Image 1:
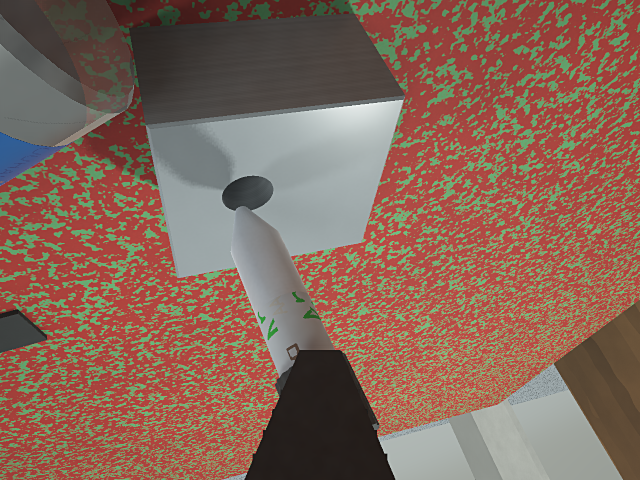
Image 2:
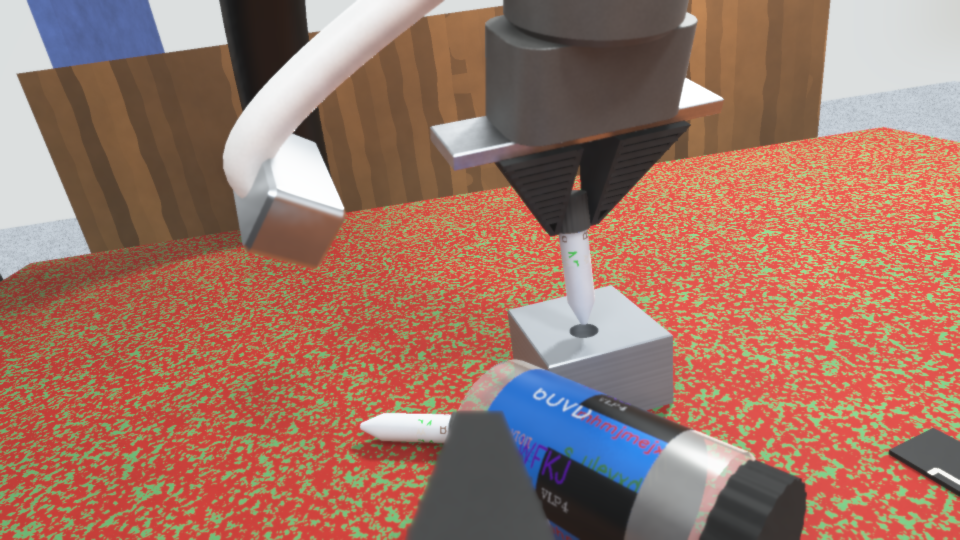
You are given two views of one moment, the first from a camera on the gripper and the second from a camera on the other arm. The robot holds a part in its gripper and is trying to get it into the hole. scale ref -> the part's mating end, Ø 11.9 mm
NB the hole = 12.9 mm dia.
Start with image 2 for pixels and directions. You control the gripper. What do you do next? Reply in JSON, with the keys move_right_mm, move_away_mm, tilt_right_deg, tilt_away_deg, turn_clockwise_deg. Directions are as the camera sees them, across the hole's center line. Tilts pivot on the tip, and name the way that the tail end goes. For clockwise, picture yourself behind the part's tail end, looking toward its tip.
{"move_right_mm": -0.3, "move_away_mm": 3.0, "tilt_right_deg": 3, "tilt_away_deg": -5, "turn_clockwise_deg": 0}
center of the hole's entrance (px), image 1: [247, 194]
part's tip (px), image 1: [241, 210]
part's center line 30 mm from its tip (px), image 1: [287, 315]
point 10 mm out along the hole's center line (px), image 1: [257, 225]
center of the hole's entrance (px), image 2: [583, 330]
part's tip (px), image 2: [584, 323]
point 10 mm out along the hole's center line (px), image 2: [582, 310]
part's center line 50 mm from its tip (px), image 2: [570, 211]
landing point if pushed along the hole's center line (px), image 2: [584, 333]
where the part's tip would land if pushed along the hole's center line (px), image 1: [236, 193]
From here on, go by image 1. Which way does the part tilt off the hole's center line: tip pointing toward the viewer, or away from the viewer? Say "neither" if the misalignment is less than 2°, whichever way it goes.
neither
